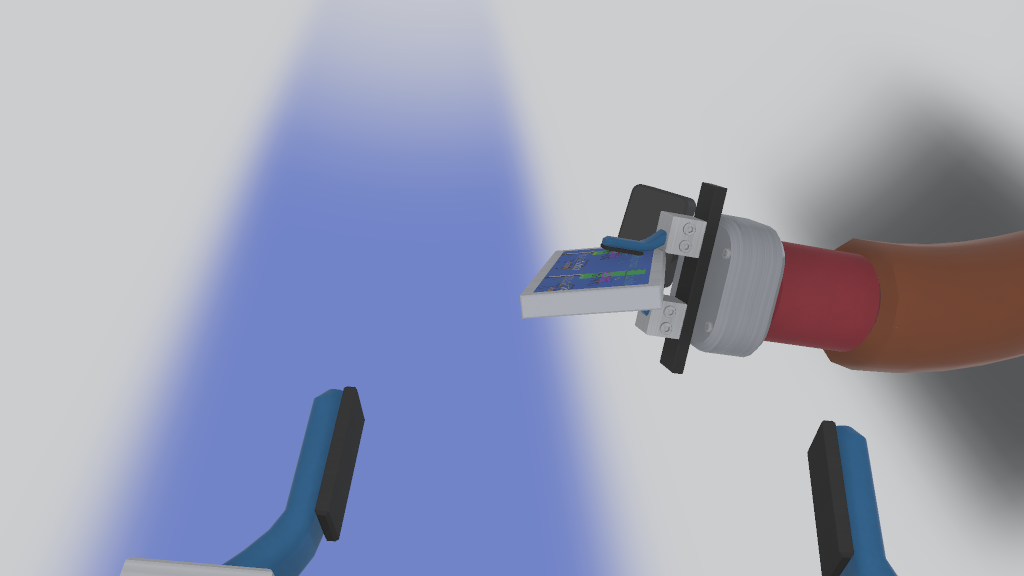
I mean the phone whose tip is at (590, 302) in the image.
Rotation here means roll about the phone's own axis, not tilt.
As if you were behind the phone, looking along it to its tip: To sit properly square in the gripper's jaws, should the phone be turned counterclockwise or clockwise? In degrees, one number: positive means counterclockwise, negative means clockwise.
17
